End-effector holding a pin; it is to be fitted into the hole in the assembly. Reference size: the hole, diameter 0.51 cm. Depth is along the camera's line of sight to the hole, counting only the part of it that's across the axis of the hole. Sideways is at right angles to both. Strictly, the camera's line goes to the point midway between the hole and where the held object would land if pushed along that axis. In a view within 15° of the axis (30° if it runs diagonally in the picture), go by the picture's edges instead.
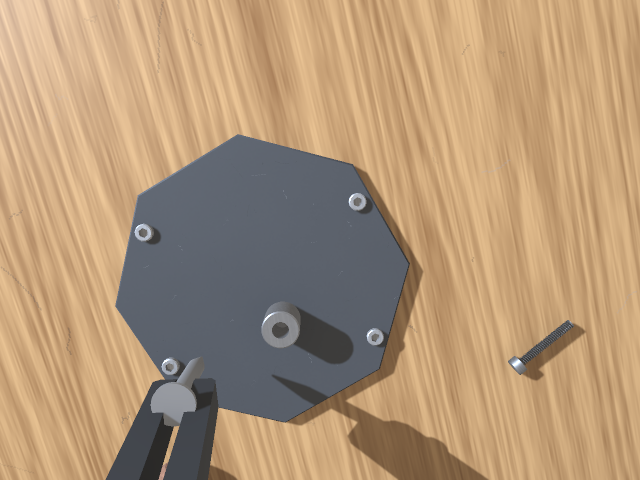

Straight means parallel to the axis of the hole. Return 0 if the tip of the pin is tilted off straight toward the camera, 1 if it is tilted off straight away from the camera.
1
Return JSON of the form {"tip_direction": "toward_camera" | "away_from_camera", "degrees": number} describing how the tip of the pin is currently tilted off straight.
{"tip_direction": "away_from_camera", "degrees": 2}
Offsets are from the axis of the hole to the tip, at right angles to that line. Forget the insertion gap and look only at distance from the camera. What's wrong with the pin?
Too far from the camera.
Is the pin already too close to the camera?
No
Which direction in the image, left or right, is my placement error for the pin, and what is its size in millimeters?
Left, 18 mm
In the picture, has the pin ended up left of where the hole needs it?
Yes
